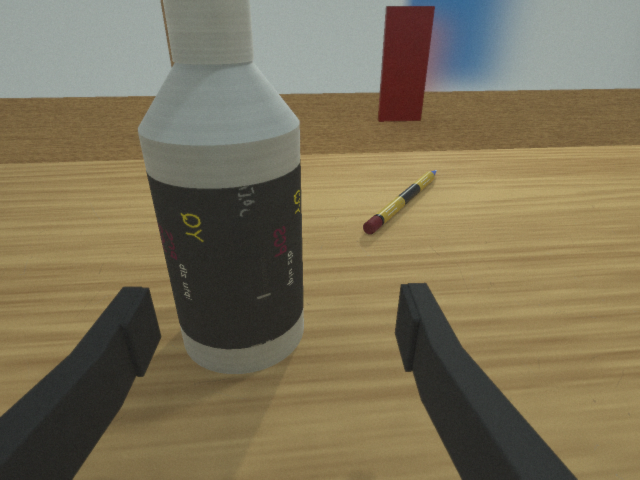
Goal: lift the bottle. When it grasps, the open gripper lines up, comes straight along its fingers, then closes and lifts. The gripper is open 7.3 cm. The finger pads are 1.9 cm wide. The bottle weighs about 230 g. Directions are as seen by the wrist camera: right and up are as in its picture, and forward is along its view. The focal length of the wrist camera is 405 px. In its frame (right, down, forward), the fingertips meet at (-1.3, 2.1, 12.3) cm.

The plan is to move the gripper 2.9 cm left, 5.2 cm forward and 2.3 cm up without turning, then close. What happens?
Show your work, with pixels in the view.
Open fingertips: (137, 238) and (307, 236)
Their height above the table: 5.5 cm
Way in: clear.
The fingers overlap it by 2.6 cm from their tips.
Width at the pads: 5.8 cm
Once gripped, the pads press on it about 10° from head-on.
Weight: about 230 g
Center of mass: (232, 221)
The pads can hold that.
Answer: It's held firmly, and lifts cleanly.
